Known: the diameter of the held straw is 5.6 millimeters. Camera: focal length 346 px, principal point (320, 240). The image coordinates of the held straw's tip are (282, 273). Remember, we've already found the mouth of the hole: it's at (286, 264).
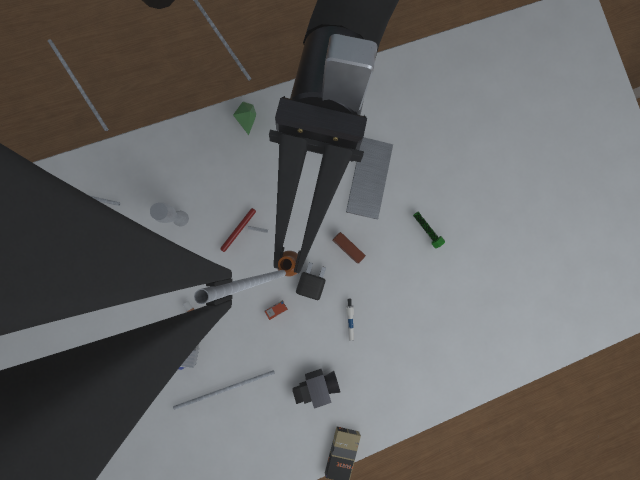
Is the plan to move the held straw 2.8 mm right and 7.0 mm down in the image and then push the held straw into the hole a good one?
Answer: Not yet. That move goes the wrong way. Tilt the held straw's tail end 6.5 degrees right, pivoting on its tip. Move the held straw 2.8 mm right and 7.0 mm up in the image. Then push it straight in.
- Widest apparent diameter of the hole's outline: 12 px
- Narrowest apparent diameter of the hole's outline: 12 px
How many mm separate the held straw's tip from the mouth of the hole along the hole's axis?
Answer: Unclear when looking along the axis: roughly 0 to 23 mm. A side view would settle it.
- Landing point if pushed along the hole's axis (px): (282, 273)
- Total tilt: 6.5 degrees
